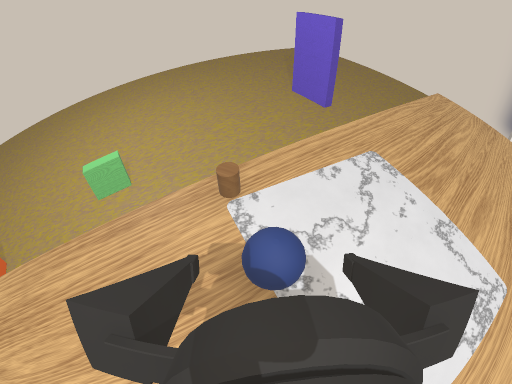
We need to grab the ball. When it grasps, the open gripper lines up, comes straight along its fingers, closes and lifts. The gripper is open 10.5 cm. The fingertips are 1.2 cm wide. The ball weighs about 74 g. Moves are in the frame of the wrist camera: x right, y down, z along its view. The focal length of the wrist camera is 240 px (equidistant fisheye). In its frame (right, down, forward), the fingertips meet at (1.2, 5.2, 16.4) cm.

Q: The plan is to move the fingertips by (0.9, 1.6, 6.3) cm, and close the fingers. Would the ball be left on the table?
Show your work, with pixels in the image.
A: Open fingertips: (223, 261) and (329, 259)
Their height above the table: 2.6 cm
Way in: clear.
The fingers overlap it by 3.3 cm from their tips.
Width at the pads: 6.1 cm
Once gripped, the pads press on it head-on.
Weight: about 74 g
Center of mass: (273, 258)
The pads can hold that.
Answer: No
